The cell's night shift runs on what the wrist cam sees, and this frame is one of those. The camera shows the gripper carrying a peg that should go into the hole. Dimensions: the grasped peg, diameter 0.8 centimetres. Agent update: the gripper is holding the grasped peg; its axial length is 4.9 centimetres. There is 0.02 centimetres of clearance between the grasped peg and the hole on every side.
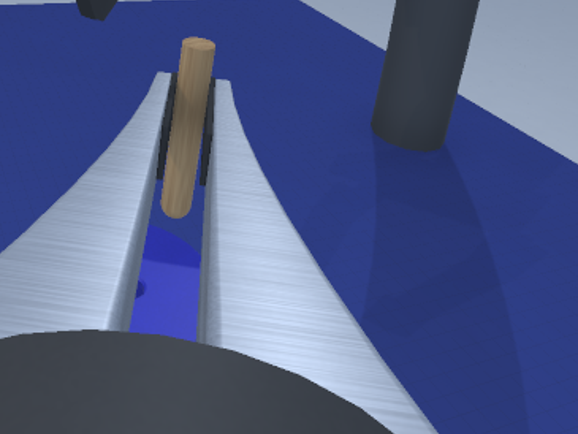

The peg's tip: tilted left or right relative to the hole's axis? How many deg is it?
left, 1.2°

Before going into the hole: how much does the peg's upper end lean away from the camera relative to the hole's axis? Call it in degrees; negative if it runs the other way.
+0.4

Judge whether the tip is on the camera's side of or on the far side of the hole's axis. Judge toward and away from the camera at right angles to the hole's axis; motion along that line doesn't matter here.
far side

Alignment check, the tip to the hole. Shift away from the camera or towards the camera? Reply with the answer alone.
towards
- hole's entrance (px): (129, 286)
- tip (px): (174, 215)
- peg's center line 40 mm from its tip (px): (194, 77)
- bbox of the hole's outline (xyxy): [114, 276, 144, 297]
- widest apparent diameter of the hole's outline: 30 px
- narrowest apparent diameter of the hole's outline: 21 px

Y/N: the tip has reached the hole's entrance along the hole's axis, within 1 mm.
no
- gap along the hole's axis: 22.7 mm
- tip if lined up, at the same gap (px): (135, 216)
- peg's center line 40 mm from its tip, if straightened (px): (190, 77)
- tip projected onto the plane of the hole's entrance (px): (166, 284)
